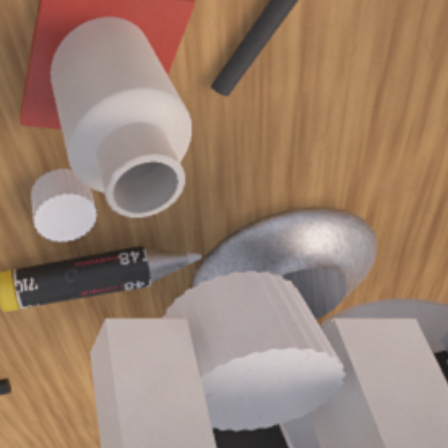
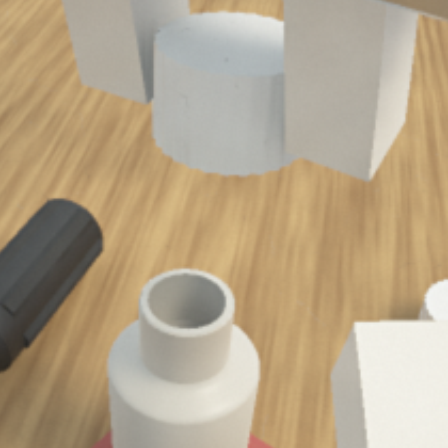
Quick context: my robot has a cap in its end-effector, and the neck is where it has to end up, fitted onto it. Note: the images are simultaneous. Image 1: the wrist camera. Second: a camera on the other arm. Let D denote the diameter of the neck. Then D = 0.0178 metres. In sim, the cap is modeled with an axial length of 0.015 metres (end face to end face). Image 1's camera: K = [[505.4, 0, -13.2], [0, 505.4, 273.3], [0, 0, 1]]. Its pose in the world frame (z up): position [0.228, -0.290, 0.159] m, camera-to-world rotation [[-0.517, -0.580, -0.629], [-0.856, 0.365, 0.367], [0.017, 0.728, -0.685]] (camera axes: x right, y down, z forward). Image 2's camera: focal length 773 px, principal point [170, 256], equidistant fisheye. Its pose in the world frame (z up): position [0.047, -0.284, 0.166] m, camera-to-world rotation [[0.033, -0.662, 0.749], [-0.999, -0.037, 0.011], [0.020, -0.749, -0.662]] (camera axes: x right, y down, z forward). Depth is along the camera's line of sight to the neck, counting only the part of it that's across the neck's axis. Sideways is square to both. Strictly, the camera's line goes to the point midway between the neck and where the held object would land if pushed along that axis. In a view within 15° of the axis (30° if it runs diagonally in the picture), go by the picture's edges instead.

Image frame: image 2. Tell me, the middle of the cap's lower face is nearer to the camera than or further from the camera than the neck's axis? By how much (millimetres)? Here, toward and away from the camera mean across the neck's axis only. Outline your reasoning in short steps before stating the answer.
Image 2: leading end at [229, 133], neck at [187, 300]
Image 1: leading end at [228, 318], neck at [145, 188]
Let g be the gap along the axis, d the offset away from image 2's camera, and s the offset to the right in image 2
s ≈ 5.3 mm
In image 2 it looks 25.3 mm out along the axis: 0.71 g + 0.7 d - 0.02 s = 25.3
In image 1 it looks 26.5 mm out along the axis: 0.65 g - 0.76 d - 0.01 s = 26.5
Solving: g = 38.1 mm, d = -2.4 mm
=> 2.4 mm nearer
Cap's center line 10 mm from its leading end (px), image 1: [249, 365]
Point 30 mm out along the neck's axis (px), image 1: [182, 286]
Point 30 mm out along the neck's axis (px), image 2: [193, 166]
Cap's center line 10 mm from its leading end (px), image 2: [234, 74]
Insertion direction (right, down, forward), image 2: [-0.02, 0.75, 0.66]
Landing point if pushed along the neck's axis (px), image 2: [215, 310]
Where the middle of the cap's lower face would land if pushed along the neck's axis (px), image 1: [170, 186]
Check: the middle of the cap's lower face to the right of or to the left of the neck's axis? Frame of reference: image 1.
Right
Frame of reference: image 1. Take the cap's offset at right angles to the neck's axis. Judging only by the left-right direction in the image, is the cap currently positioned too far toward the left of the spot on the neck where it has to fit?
No
